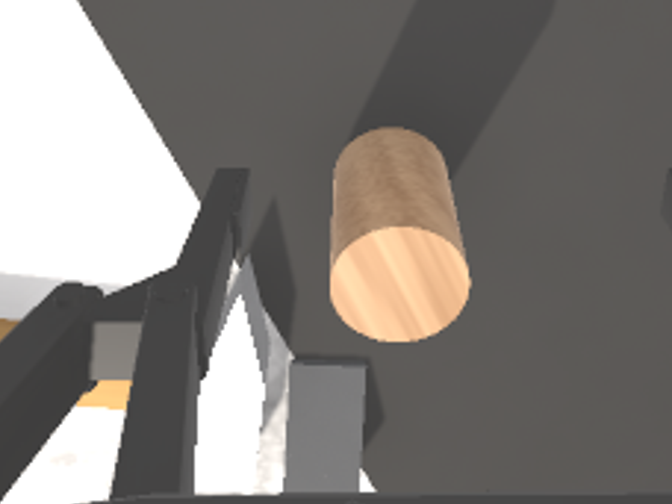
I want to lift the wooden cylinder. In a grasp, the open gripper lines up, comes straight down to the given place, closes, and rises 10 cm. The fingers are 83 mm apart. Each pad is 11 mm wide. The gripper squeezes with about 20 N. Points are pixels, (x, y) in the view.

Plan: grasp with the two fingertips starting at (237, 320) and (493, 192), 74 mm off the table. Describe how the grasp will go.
The fingers miss it, and close on air.
